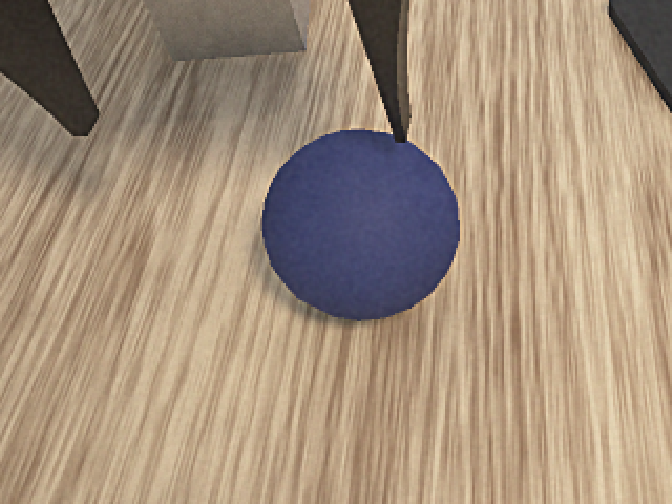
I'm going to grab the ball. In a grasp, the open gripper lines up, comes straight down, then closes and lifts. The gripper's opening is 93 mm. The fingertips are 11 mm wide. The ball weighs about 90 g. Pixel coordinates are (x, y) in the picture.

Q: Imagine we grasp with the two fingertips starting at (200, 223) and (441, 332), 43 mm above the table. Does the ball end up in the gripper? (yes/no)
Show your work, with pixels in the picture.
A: Way in: clear.
The fingers overlap it by 13 mm from their tips.
They meet a corner or a slope.
That's too steep for friction to hold.
Answer: no
